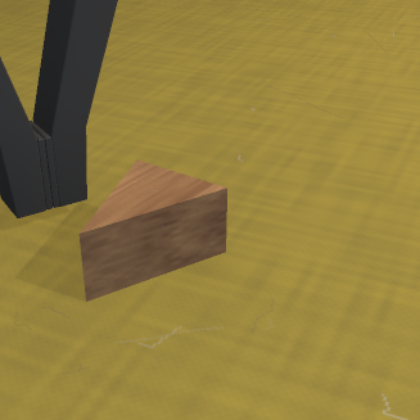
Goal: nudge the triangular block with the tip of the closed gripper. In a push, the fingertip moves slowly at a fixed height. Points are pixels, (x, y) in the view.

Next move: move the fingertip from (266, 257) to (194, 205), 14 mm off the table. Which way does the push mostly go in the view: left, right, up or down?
left

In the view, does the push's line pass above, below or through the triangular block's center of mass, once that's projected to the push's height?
Above it

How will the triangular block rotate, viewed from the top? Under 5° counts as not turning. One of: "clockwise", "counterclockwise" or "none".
counterclockwise
